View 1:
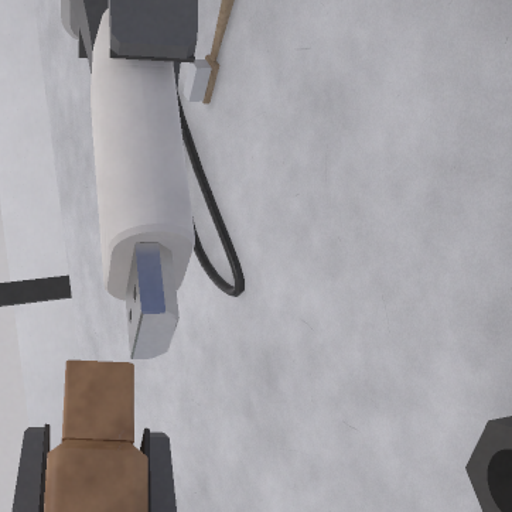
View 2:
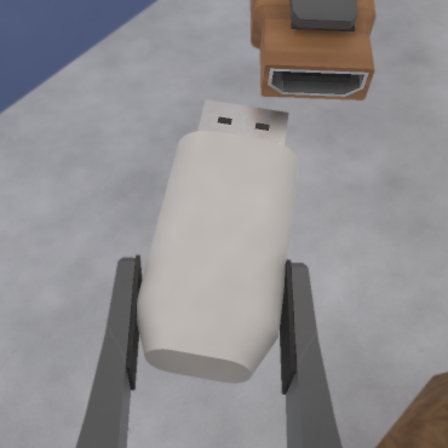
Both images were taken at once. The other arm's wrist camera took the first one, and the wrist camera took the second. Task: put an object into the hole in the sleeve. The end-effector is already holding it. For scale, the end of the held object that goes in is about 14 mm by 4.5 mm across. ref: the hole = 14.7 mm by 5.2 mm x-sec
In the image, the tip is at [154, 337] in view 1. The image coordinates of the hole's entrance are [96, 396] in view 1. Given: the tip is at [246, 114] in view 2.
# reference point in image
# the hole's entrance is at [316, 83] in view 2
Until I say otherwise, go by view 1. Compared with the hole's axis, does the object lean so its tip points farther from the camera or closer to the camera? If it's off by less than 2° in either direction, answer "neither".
Farther

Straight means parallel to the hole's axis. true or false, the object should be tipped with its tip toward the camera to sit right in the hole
true

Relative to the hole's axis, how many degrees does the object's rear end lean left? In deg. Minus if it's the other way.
5

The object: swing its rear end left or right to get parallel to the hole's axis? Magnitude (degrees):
5° right

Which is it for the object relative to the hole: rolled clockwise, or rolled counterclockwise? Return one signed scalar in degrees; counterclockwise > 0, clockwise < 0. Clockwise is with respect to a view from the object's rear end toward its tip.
0

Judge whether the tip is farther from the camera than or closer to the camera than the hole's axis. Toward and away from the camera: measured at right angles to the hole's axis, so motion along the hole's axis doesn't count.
Closer

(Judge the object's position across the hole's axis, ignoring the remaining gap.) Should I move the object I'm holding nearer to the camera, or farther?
I should move it farther.

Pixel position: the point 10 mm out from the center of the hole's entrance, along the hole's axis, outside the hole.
[98, 329]

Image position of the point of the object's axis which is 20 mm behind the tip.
[140, 192]

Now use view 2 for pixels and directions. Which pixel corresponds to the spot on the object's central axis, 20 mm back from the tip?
[227, 209]

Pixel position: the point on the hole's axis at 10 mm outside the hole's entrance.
[320, 132]

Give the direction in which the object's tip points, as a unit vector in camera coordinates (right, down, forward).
[0.16, -0.76, 0.63]

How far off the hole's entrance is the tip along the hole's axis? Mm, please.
2 mm

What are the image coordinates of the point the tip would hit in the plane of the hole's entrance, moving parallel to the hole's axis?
[245, 103]

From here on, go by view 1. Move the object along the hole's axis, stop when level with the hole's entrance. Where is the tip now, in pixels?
[155, 353]
